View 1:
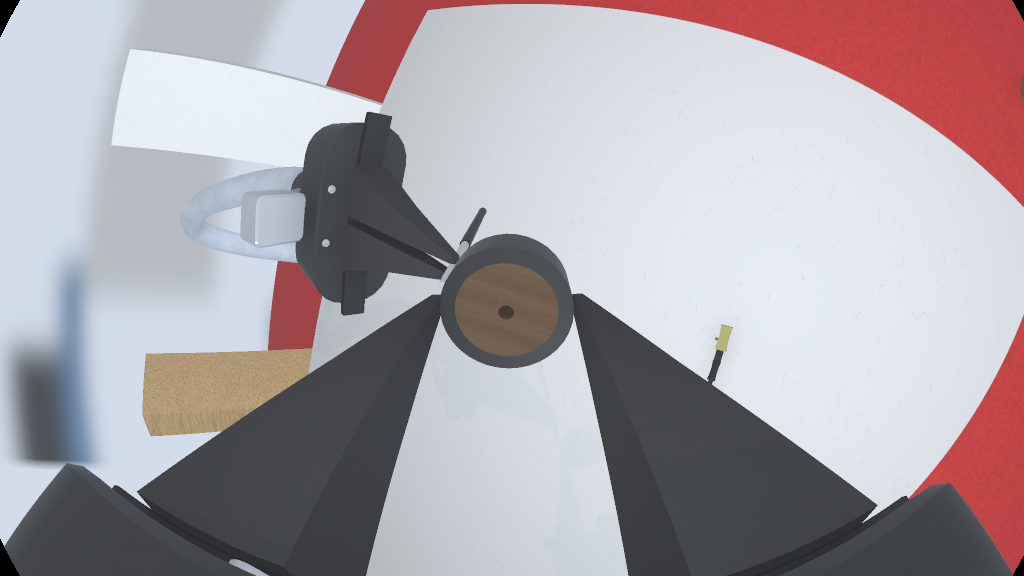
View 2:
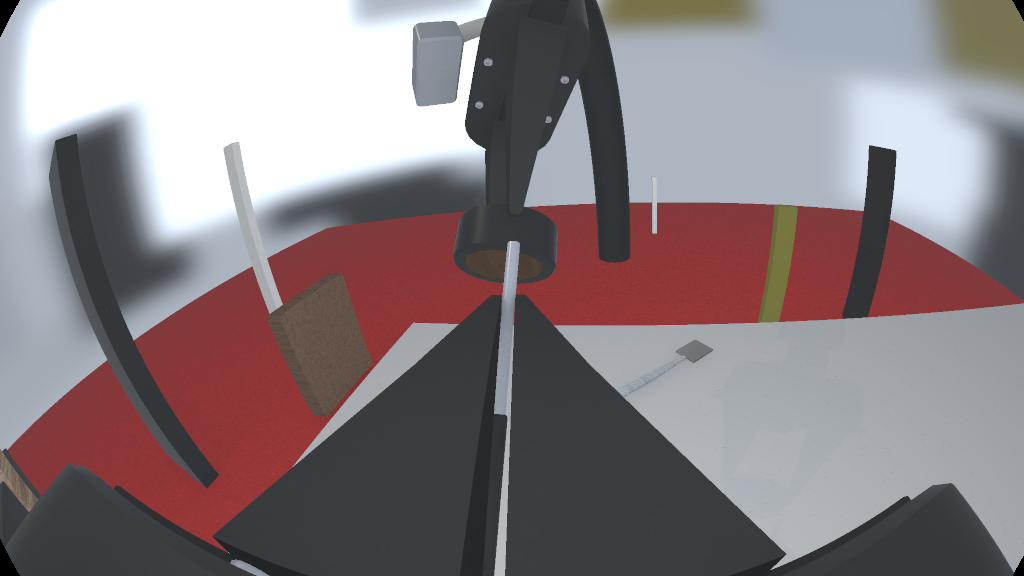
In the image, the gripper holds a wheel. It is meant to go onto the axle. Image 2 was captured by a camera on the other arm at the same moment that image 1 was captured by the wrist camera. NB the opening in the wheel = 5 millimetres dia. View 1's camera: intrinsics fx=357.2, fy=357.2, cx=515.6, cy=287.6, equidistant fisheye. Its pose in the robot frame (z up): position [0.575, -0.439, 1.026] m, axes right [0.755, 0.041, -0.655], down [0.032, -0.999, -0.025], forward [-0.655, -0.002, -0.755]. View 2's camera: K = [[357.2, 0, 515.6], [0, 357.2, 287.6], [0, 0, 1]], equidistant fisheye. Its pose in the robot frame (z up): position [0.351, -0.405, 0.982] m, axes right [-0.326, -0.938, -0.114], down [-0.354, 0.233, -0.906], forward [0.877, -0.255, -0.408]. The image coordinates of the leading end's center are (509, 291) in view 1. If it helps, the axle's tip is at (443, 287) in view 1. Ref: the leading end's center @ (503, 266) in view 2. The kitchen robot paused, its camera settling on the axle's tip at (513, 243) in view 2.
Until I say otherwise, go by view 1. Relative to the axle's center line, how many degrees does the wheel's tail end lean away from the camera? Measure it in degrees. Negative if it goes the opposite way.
1
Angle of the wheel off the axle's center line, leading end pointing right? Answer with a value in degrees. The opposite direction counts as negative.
2
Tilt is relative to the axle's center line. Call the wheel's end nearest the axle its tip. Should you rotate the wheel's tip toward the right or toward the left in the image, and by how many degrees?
Toward the left, 2°
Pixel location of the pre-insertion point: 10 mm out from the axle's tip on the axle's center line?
(437, 298)
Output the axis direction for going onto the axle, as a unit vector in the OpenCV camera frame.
[0.01, -0.38, 0.92]
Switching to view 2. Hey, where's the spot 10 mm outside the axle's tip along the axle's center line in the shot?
(516, 219)
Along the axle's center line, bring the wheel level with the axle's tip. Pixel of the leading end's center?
(503, 270)
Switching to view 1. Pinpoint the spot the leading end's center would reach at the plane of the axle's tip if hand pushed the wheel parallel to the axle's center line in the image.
(509, 289)
